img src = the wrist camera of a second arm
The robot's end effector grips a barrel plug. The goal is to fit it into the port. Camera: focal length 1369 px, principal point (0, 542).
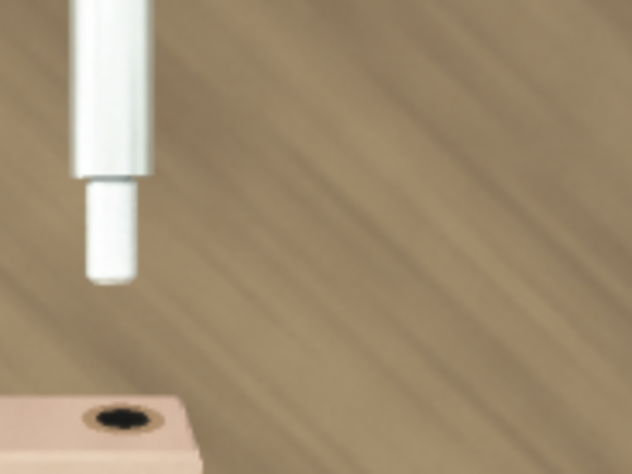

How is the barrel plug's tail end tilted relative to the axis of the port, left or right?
Left
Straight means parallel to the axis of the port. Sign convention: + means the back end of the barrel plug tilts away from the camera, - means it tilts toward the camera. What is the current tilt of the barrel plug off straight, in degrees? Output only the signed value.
+13
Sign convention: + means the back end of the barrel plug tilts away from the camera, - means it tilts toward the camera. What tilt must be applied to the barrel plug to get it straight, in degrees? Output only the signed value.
-13
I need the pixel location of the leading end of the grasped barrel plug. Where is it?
(111, 283)
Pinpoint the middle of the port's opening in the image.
(122, 419)
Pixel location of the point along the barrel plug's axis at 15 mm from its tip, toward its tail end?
(111, 136)
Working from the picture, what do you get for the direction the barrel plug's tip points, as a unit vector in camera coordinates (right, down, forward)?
[0.02, 0.97, 0.23]
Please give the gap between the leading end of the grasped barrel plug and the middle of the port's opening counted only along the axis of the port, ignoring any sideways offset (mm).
15.0
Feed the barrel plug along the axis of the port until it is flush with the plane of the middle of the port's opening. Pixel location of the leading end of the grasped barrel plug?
(106, 415)
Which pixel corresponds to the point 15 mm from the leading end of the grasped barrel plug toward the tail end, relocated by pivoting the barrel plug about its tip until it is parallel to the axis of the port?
(117, 138)
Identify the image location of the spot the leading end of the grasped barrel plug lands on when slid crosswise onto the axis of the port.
(128, 286)
